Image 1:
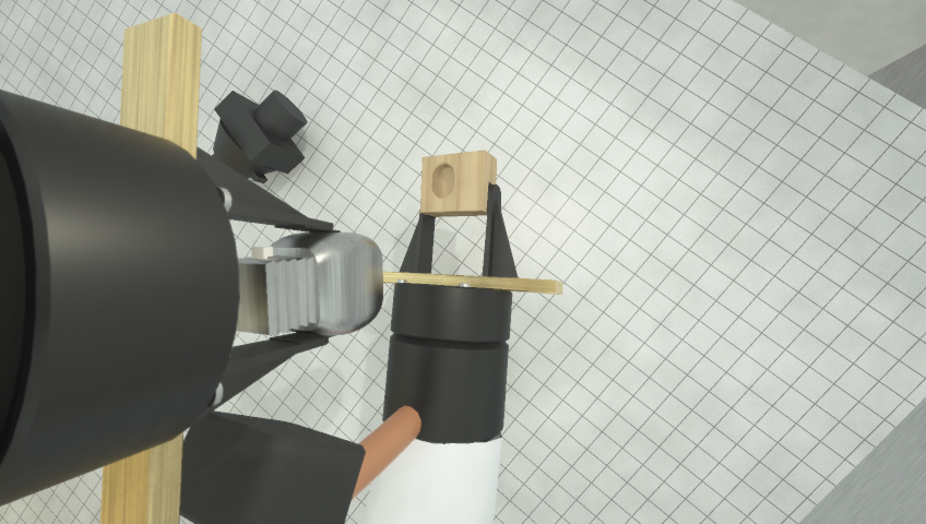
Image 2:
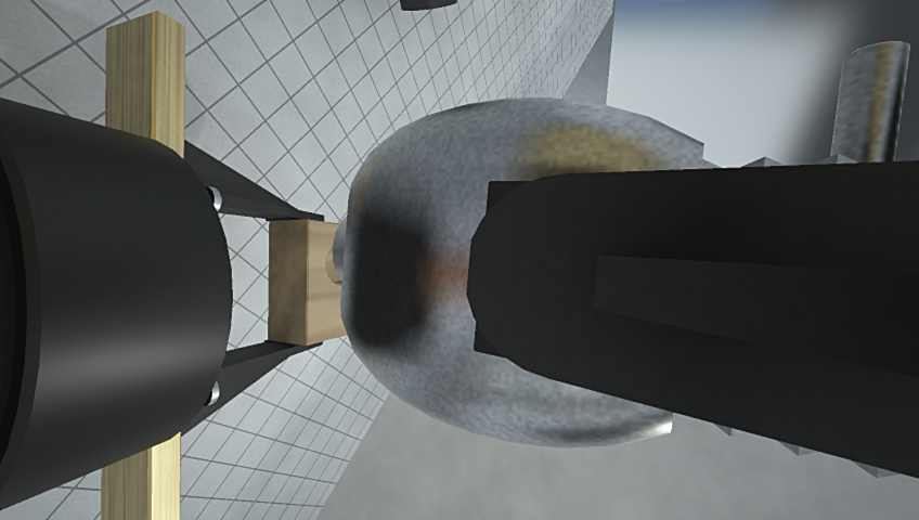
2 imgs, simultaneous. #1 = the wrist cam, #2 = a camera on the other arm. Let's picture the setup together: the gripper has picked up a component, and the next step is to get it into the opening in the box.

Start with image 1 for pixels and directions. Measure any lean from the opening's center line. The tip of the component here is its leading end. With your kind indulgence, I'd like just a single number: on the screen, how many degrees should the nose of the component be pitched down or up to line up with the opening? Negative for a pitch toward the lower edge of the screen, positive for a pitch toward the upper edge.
-5°
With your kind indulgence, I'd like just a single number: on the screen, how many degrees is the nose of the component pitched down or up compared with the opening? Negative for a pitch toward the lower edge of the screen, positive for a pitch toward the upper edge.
+5°
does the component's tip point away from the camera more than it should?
yes
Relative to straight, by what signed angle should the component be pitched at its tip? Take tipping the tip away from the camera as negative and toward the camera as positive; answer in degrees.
+6°
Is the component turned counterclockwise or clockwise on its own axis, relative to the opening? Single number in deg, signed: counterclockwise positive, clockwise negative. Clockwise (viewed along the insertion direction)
0
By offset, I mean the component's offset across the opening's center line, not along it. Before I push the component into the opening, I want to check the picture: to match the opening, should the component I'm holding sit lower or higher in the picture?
higher
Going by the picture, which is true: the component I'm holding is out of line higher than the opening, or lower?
lower
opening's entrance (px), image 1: (441, 180)
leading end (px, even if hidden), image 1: (369, 274)
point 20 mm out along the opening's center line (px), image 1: (420, 171)
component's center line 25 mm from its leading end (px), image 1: (324, 282)
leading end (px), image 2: (377, 249)
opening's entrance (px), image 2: (347, 263)
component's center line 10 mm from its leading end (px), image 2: (431, 255)
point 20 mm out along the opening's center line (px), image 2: (399, 264)
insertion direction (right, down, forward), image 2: [-0.90, -0.01, 0.43]
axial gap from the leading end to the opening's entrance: 49.1 mm
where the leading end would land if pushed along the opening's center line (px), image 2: (184, 249)
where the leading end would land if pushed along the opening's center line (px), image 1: (433, 273)
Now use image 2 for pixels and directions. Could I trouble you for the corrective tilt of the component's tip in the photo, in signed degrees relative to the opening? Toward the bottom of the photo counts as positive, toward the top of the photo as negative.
+5°
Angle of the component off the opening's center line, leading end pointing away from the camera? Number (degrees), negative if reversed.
6
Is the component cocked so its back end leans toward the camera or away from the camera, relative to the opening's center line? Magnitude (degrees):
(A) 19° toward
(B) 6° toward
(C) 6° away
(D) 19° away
B
